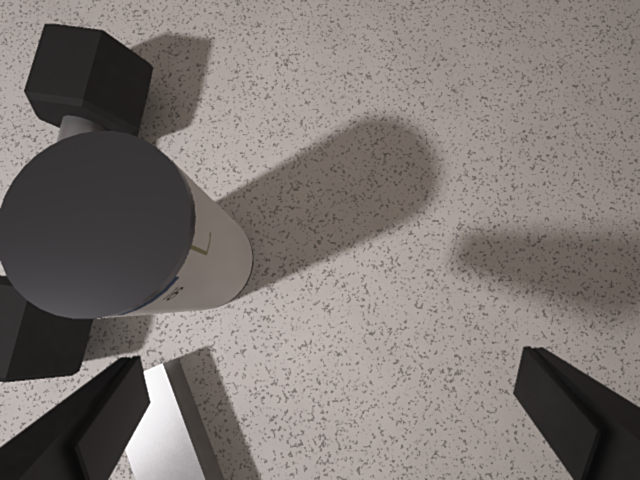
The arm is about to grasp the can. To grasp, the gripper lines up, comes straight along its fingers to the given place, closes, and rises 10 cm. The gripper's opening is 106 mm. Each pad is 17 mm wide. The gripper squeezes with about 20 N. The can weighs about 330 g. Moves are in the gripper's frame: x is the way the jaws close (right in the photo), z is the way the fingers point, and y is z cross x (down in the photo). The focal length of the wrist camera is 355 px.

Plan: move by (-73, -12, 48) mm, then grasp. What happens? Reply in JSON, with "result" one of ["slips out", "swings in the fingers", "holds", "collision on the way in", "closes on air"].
{"result": "holds"}

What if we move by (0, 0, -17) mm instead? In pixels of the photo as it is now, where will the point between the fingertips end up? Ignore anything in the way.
(336, 422)
